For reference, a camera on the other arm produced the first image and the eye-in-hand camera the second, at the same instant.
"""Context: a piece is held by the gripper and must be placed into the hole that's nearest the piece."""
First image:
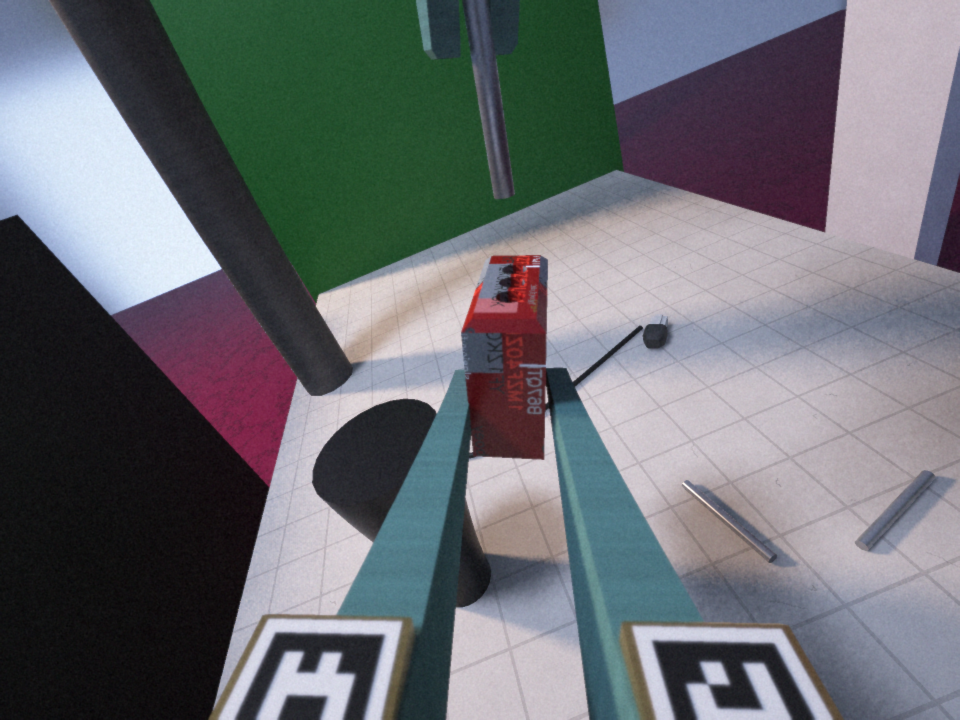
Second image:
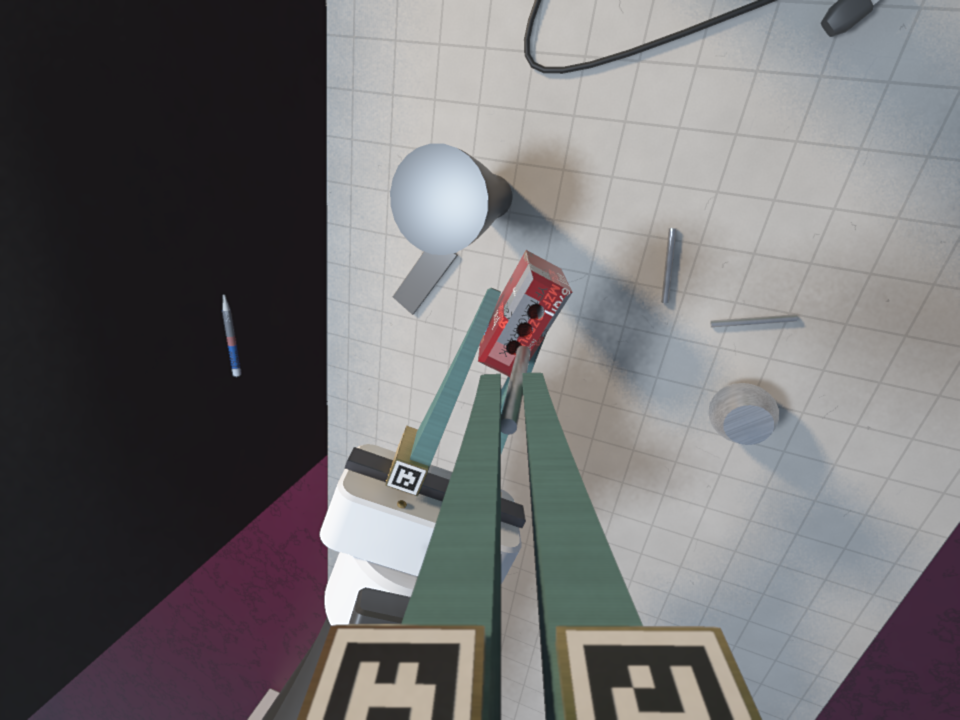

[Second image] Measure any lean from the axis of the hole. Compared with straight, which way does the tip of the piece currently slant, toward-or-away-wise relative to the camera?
Away from the camera

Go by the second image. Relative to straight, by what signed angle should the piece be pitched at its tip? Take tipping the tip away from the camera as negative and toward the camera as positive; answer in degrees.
+2°

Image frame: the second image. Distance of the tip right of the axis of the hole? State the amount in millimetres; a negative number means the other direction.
-1.3

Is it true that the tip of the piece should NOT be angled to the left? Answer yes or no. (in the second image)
no

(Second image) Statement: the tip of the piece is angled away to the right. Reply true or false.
true
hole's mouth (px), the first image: [512, 282]
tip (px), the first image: [504, 195]
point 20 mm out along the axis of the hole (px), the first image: [510, 205]
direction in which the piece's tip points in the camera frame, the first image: [0.18, 0.81, 0.56]
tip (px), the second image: [523, 352]
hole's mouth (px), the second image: [524, 330]
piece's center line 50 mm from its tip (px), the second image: [508, 423]
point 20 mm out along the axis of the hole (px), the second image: [526, 349]
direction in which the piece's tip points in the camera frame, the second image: [0.17, -0.40, 0.90]
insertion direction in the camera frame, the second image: [0.05, -0.42, 0.90]
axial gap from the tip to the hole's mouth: 22.6 mm
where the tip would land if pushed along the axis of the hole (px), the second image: [521, 329]
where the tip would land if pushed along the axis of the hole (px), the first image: [507, 283]

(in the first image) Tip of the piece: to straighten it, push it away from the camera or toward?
Toward

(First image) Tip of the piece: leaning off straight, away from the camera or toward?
Away

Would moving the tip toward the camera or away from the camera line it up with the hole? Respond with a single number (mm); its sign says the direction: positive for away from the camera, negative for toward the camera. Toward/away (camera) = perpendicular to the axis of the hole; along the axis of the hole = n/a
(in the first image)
0.4

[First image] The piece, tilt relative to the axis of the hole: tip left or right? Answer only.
right

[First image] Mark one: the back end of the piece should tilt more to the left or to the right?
right
